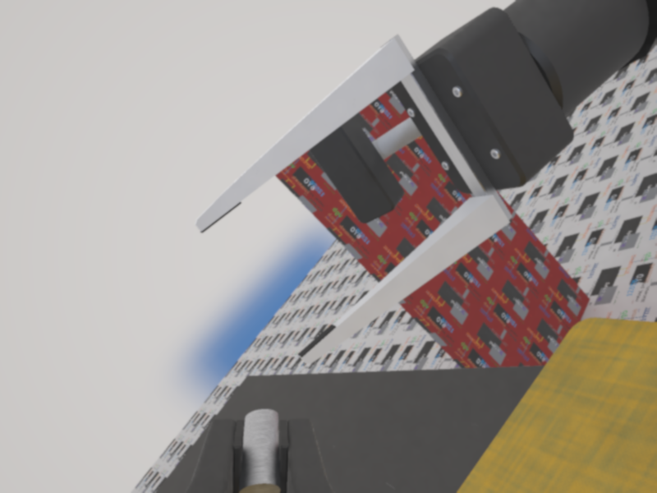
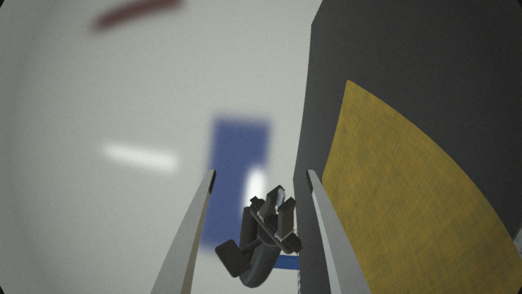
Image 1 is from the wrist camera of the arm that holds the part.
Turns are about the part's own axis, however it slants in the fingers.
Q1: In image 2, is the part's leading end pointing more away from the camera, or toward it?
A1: toward

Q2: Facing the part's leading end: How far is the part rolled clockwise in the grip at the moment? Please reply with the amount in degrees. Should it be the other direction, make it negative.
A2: 7

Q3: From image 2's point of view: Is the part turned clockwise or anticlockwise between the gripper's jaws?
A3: clockwise

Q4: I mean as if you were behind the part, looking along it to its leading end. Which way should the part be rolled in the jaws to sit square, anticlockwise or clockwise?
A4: clockwise
